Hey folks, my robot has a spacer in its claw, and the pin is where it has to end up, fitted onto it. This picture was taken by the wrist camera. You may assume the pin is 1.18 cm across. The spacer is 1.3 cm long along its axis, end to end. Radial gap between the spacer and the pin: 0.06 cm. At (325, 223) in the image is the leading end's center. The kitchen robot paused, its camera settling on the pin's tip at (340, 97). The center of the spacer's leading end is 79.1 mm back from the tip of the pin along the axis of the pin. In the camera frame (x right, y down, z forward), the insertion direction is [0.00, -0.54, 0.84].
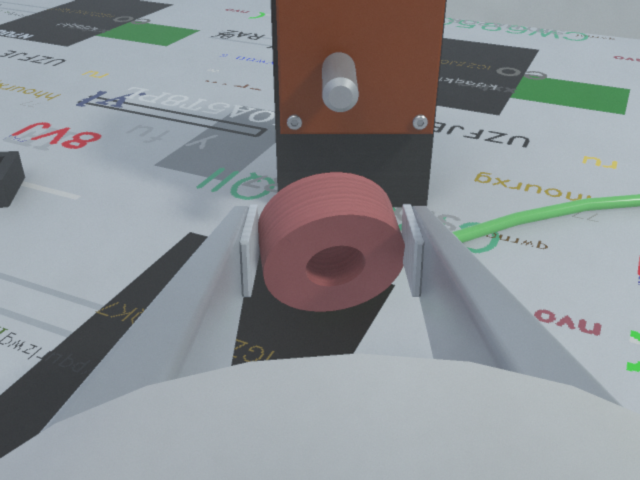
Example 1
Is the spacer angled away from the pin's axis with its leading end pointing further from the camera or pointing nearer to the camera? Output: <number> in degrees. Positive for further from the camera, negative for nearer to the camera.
-15

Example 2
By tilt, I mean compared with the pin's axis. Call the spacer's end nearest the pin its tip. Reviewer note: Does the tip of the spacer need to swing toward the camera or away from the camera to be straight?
The tip needs to swing 15° away from the camera.

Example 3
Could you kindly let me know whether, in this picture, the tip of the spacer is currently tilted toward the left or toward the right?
The tip is tilted toward the left.

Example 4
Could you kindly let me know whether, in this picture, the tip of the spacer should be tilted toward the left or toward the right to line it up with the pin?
The tip should be tilted toward the right.

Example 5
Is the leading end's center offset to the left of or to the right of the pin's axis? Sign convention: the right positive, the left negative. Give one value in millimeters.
-5

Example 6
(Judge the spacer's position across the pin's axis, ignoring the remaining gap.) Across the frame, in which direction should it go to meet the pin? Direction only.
right
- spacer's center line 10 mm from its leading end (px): (333, 256)
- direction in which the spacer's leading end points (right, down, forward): [-0.17, -0.72, 0.67]
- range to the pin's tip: 22.8 cm
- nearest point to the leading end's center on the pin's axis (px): (349, 223)
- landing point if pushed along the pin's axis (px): (323, 96)
